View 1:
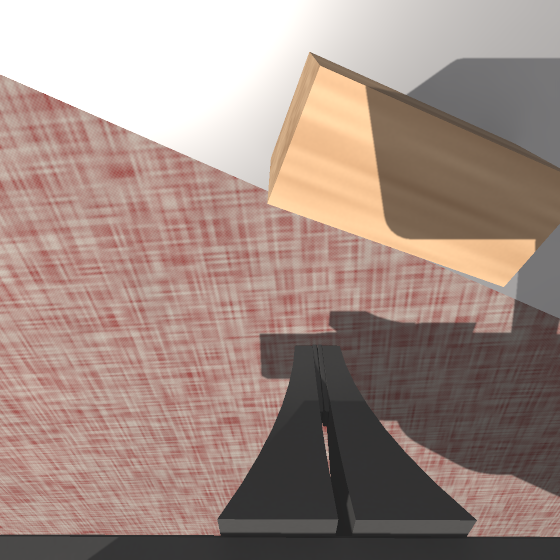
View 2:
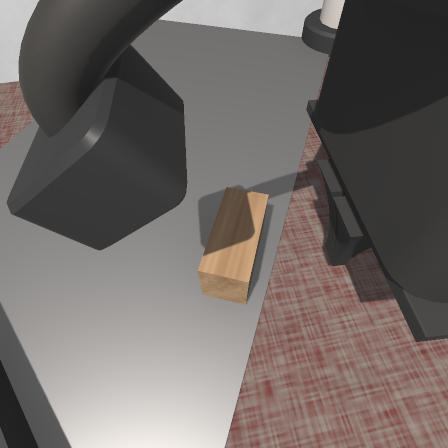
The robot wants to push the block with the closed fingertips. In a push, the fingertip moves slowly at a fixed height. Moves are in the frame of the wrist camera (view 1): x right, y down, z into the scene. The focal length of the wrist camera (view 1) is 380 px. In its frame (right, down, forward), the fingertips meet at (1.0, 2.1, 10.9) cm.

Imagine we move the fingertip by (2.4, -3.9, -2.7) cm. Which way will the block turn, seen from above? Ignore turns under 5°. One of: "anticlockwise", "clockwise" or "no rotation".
anticlockwise

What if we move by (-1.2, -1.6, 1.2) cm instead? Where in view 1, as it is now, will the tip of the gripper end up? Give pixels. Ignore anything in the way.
(274, 295)
